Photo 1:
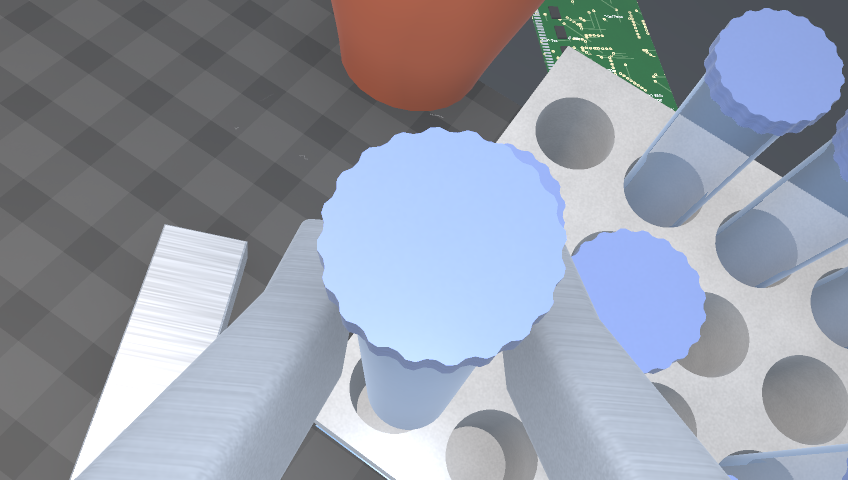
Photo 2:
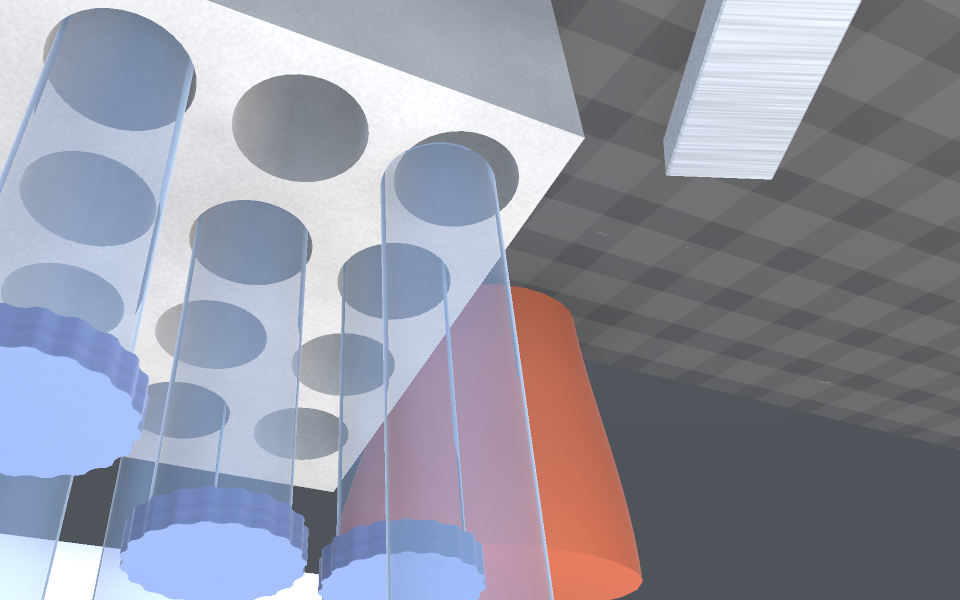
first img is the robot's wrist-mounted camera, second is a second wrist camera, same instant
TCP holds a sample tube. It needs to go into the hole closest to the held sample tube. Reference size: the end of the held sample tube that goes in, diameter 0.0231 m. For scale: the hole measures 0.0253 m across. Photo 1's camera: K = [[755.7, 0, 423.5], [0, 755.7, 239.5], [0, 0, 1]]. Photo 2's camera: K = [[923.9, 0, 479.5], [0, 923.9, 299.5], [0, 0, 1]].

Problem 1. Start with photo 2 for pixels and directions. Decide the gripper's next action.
Shift the sample tube 3.8 mm to the right. Then slide it straight in.
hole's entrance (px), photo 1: [395, 387]
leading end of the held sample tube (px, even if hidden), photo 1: [408, 387]
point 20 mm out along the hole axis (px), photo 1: [396, 376]
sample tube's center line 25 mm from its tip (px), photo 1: [411, 374]
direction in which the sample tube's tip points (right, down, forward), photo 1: [-0.05, 0.32, 0.95]
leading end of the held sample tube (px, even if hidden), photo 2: [438, 184]
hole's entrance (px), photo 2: [456, 181]
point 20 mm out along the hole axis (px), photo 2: [463, 252]
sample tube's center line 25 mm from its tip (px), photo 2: [445, 275]
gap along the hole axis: 0.2 mm
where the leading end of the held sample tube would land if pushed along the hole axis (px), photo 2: [438, 184]
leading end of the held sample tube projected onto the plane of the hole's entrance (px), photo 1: [408, 387]
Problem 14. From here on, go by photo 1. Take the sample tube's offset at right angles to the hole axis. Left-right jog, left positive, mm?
3.8 mm
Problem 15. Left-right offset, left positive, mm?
-3.8 mm
